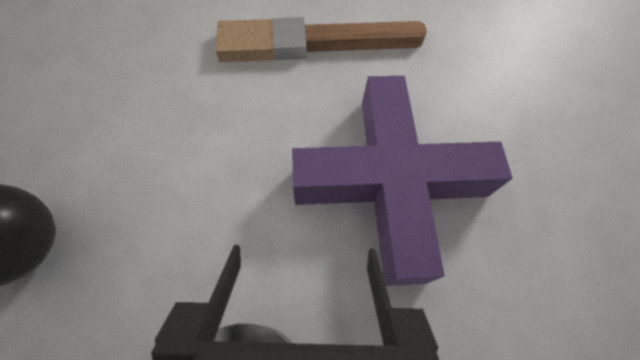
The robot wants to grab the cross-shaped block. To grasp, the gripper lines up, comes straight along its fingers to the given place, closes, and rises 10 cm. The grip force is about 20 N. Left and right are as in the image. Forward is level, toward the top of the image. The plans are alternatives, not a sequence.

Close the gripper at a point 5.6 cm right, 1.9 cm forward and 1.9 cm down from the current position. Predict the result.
It's held firmly, and lifts cleanly.

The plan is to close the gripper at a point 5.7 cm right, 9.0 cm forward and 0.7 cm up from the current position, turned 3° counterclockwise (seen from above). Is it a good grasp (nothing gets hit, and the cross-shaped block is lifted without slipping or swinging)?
No.

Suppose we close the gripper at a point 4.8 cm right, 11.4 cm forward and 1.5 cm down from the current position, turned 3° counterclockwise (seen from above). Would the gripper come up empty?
No.

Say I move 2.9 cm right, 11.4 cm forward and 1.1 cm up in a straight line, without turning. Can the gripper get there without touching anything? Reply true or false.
true

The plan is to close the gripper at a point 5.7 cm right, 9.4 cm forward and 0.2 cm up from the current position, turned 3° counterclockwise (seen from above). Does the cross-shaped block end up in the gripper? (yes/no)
no

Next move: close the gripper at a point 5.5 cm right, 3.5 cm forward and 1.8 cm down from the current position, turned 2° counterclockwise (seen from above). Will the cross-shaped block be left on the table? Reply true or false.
false

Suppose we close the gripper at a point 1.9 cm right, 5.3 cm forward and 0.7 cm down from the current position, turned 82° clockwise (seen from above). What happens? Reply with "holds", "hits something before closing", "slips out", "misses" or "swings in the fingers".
holds

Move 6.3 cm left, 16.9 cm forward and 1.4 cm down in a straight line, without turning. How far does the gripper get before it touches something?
About 4.9 cm

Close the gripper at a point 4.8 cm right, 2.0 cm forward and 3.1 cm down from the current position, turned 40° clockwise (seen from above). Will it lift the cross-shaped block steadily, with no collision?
No

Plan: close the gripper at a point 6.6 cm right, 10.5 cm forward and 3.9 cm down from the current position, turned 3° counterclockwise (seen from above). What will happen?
A finger hits the cross-shaped block on the way in.

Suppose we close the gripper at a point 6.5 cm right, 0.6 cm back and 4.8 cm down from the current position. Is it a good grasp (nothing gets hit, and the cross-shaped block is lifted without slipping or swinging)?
No
